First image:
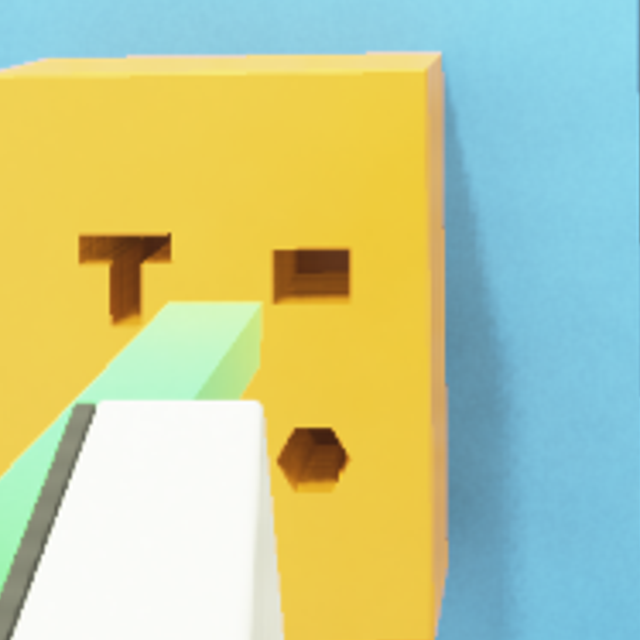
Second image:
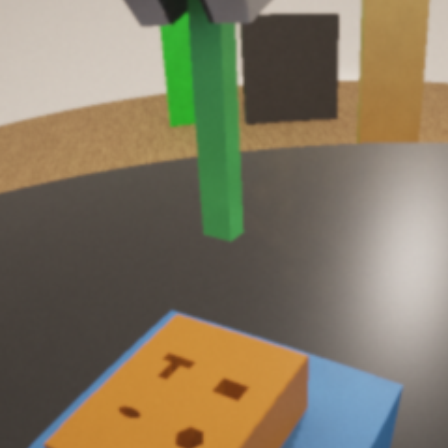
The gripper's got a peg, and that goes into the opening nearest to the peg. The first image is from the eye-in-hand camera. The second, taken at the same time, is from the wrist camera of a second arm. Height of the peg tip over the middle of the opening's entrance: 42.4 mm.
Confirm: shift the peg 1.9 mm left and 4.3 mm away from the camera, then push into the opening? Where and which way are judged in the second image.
Not yet. That move goes the wrong way. Move the peg 1.9 mm left and 4.3 mm toward the camera. Then push it straight in.
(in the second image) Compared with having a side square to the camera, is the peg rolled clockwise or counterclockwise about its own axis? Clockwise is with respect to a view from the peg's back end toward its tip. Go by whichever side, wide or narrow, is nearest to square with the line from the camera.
Clockwise
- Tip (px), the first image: [214, 333]
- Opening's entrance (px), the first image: [311, 276]
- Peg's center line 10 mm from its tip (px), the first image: [188, 368]
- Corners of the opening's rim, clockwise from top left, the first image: [271, 249], [350, 247], [350, 303], [272, 305]
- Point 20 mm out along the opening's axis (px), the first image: [278, 323]
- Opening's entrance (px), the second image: [230, 389]
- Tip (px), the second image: [223, 233]
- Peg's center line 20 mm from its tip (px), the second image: [218, 146]
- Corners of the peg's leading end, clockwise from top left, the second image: [203, 234], [216, 225], [243, 232], [230, 241]
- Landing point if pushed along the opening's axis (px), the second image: [236, 377]
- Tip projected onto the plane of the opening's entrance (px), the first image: [301, 232]
